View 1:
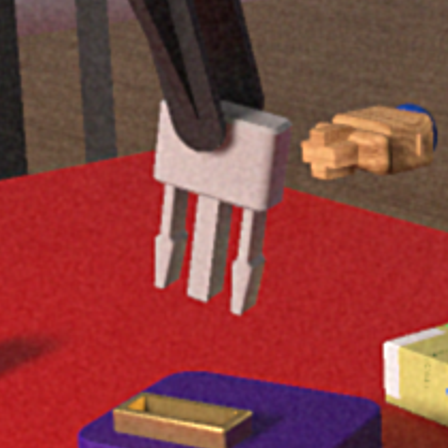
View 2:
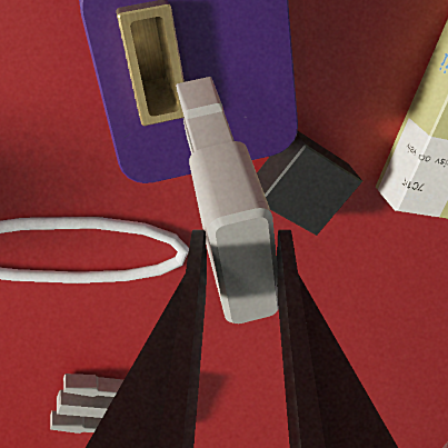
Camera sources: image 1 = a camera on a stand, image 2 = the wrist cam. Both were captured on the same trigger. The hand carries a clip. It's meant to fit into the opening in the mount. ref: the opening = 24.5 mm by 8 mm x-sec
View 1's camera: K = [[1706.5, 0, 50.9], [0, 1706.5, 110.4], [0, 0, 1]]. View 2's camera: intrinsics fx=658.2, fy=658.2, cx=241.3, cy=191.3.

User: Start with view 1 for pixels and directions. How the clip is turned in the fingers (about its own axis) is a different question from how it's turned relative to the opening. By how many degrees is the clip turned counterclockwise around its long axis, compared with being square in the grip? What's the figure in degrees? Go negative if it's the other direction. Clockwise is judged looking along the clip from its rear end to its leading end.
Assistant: 5.9
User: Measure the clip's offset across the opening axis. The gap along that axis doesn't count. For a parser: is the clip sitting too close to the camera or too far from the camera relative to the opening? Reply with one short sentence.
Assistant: It is too far from the camera.
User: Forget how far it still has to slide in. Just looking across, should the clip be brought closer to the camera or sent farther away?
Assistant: closer
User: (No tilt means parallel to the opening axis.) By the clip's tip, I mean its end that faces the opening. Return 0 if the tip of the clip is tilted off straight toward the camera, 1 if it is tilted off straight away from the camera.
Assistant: 1
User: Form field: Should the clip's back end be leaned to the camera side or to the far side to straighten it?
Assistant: The back end should be leaned 8.0° to the far side.
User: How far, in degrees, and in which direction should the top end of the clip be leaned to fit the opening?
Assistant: 8.9° to the left
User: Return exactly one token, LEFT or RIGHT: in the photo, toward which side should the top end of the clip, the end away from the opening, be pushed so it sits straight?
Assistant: LEFT
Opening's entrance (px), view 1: x=181, y=410
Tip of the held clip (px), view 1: x=204, y=294
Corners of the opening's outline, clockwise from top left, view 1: x=125, y=407, x=144, y=395, x=238, y=412, x=220, y=425
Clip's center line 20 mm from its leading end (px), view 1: x=214, y=210
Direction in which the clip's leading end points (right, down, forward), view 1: [-0.08, 0.94, 0.33]
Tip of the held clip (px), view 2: x=201, y=122
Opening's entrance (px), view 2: x=155, y=68
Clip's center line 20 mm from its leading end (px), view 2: x=220, y=182
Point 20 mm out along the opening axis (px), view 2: x=168, y=99
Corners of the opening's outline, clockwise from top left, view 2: x=129, y=21, x=162, y=15, x=180, y=110, x=149, y=117
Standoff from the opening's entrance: 25.7 mm
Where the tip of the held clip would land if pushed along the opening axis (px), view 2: x=181, y=80
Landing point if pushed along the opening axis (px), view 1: x=211, y=404
